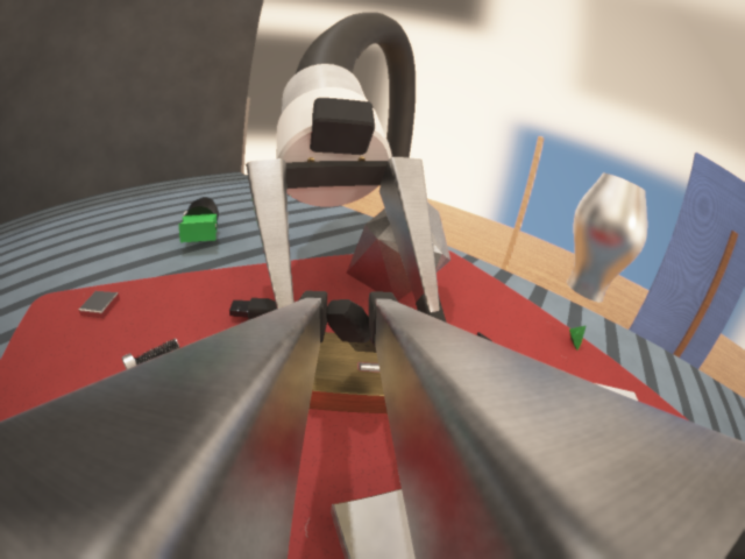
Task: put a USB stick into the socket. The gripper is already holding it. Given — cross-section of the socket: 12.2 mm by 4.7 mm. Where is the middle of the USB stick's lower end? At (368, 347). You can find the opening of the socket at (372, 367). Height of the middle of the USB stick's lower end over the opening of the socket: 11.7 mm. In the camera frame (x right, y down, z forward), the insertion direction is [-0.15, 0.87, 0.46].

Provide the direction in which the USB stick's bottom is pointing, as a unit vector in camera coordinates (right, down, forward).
[0.37, 0.67, 0.64]
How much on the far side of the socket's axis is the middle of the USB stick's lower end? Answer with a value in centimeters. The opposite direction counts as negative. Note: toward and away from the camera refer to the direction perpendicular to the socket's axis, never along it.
-0.06
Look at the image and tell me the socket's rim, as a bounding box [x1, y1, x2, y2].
[358, 362, 385, 371]
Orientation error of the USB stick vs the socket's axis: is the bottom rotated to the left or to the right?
right
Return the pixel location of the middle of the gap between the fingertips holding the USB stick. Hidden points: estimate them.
(348, 307)
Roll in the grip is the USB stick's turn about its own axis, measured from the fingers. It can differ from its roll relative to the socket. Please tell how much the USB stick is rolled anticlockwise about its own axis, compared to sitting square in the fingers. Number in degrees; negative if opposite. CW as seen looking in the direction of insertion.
-20
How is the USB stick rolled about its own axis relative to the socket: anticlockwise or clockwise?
clockwise
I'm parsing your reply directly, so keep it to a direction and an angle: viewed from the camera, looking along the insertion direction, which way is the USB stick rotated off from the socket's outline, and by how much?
clockwise 22°
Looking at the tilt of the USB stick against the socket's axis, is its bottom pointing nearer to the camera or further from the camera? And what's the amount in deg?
21° further
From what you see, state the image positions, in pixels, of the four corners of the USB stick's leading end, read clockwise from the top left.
(358, 342), (382, 344), (379, 353), (355, 351)
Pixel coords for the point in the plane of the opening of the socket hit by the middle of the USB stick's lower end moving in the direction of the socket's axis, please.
(364, 366)
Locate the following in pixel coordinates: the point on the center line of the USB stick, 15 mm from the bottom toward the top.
(354, 328)
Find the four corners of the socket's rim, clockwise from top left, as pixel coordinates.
(358, 362), (384, 364), (385, 371), (359, 370)
